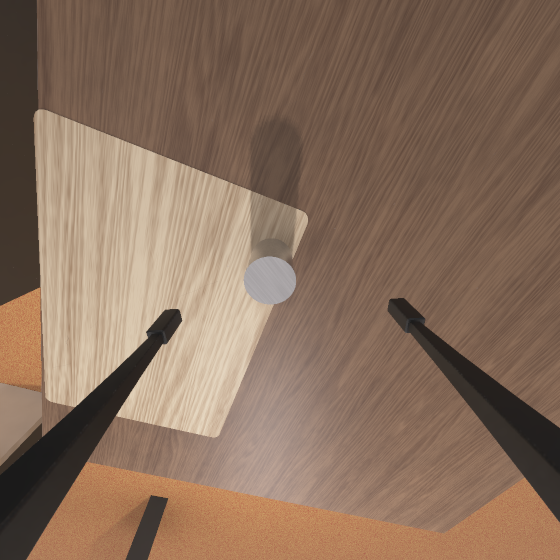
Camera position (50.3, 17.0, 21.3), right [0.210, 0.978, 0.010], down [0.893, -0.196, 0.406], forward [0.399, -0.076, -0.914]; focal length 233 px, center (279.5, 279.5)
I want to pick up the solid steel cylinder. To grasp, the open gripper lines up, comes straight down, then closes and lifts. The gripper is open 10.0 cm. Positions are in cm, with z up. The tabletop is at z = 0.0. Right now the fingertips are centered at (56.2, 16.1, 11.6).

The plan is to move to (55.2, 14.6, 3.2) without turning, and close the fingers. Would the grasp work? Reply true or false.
false

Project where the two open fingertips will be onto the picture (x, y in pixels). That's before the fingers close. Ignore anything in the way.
(198, 251) and (322, 245)

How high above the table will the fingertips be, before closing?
3.2 cm
